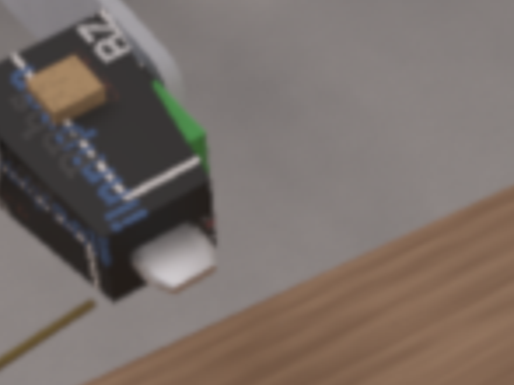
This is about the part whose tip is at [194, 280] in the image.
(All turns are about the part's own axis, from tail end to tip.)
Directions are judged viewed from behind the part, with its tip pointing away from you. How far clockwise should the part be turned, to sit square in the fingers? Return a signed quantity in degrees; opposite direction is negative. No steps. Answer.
-16
